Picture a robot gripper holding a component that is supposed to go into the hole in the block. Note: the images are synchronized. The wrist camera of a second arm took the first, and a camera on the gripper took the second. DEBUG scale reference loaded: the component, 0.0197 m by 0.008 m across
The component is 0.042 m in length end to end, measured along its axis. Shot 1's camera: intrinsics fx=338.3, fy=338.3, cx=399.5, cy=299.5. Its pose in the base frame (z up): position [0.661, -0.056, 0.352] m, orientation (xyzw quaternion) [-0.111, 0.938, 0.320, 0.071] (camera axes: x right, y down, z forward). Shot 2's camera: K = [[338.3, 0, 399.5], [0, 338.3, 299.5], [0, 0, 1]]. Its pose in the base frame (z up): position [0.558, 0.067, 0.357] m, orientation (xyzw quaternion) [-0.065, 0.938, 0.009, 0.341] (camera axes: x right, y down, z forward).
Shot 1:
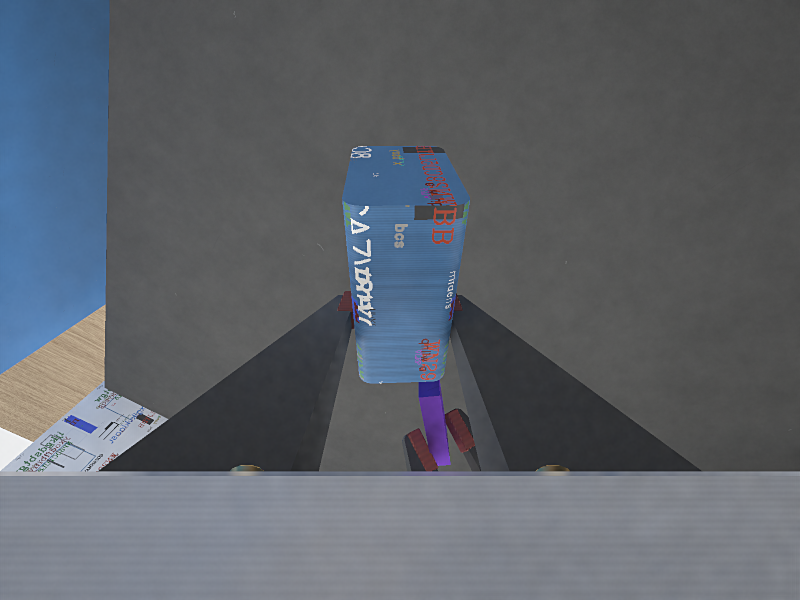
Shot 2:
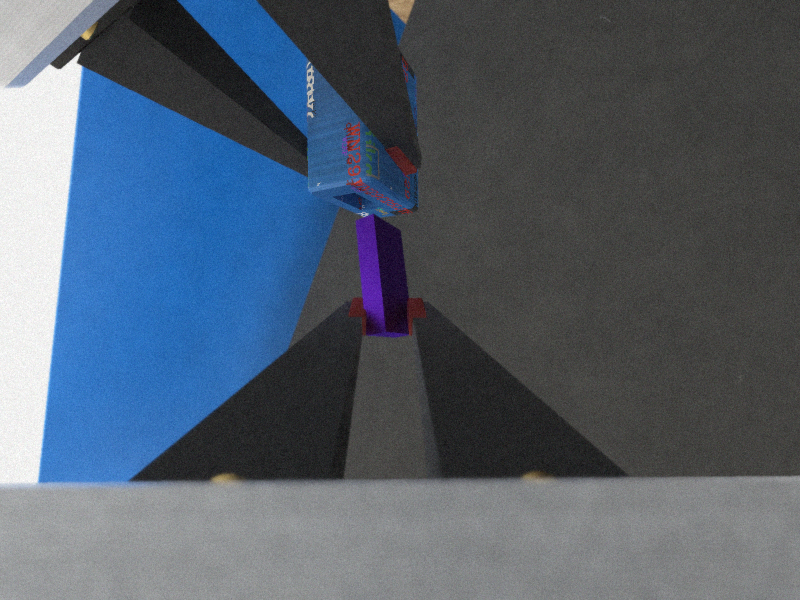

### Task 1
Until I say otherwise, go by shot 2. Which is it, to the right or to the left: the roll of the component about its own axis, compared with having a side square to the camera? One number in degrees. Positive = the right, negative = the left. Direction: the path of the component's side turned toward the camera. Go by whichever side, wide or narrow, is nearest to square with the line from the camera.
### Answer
-30.7
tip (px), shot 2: (379, 225)
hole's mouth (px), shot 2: (358, 202)
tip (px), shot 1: (428, 377)

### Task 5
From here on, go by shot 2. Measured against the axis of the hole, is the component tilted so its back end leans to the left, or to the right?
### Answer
right

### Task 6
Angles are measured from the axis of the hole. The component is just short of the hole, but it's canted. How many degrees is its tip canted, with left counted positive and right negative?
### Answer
+4.5°
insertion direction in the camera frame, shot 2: [-0.02, -1.00, 0.01]
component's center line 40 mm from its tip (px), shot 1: (439, 442)

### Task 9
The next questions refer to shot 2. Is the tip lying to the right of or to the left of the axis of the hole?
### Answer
right

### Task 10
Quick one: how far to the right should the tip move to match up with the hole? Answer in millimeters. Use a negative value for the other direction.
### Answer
-8

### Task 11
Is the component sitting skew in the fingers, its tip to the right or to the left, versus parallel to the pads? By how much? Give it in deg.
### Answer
left, 6.6°
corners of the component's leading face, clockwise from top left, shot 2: (355, 220), (373, 213), (400, 230), (384, 236)
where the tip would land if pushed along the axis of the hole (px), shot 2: (378, 191)
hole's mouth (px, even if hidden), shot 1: (391, 340)

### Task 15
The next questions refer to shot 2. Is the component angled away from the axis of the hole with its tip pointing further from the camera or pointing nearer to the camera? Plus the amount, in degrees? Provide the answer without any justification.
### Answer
further, 12.1°

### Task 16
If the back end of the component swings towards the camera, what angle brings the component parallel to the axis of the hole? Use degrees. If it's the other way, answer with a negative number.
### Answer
-12.1

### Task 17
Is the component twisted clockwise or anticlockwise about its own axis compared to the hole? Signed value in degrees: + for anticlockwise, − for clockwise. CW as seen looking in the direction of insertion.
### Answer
4.1

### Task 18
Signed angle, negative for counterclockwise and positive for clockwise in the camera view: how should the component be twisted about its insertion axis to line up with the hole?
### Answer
4.1°
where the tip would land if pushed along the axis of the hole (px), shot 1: (430, 354)
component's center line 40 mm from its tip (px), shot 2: (390, 328)

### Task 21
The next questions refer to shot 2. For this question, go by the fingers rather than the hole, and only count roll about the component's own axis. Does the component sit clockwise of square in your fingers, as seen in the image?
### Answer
No

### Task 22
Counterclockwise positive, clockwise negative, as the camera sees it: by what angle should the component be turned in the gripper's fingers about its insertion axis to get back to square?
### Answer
-32.1°
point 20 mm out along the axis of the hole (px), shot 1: (391, 374)
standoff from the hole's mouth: 13 mm
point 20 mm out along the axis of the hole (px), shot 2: (359, 249)

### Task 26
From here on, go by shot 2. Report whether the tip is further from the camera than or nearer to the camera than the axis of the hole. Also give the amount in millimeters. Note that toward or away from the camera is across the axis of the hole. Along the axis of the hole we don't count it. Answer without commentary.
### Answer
nearer, 14 mm
